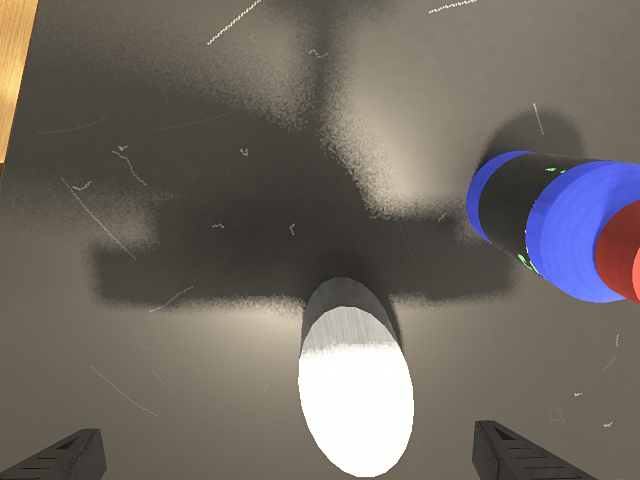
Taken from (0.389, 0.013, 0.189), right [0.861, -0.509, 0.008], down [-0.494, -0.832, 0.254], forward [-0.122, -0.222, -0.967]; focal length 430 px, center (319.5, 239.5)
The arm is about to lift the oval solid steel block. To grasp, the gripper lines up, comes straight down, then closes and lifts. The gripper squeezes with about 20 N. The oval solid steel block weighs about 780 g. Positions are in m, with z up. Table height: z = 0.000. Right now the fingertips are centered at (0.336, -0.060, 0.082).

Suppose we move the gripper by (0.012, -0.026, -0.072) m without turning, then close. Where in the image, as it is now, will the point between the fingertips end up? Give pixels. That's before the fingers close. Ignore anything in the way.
(348, 363)

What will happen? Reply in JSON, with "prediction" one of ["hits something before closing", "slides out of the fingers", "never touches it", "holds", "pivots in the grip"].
{"prediction": "holds"}
